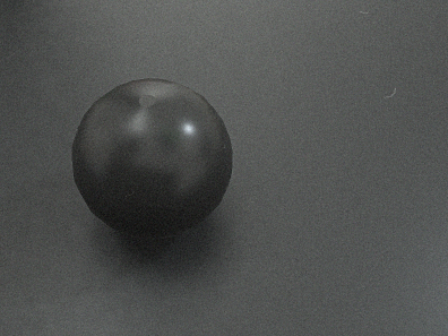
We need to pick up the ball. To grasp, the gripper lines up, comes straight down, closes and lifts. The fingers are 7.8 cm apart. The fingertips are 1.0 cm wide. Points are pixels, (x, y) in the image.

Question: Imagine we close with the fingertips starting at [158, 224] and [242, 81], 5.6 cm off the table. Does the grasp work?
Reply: No.
